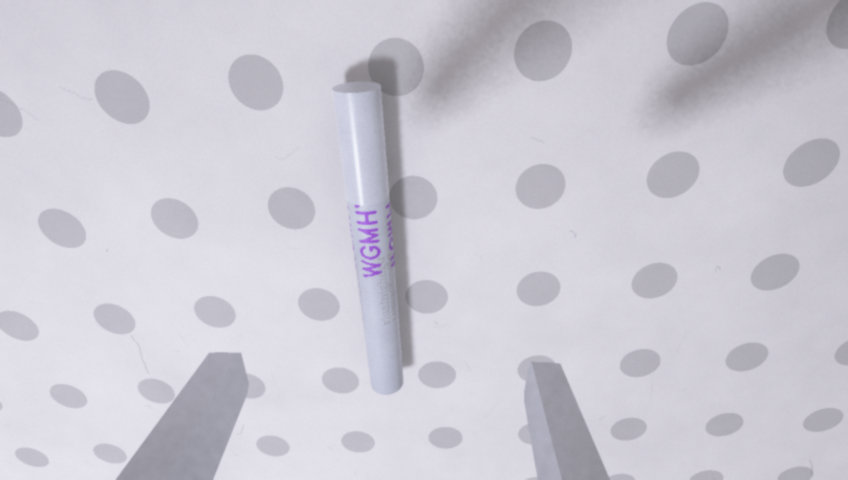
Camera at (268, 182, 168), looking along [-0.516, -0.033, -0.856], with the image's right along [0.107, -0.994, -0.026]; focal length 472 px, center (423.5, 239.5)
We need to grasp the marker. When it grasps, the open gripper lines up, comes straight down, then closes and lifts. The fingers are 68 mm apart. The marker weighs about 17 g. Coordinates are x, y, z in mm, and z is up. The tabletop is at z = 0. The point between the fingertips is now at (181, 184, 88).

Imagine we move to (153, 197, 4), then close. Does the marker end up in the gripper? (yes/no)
yes

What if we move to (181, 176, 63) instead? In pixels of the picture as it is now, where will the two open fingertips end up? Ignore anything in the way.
(303, 307) and (541, 314)

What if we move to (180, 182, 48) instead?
(295, 276) and (512, 282)

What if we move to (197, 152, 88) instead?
(382, 331) and (684, 340)

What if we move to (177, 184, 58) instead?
(281, 301) and (508, 308)

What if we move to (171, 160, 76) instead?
(351, 370) and (598, 378)

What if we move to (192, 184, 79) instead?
(252, 311) and (531, 319)
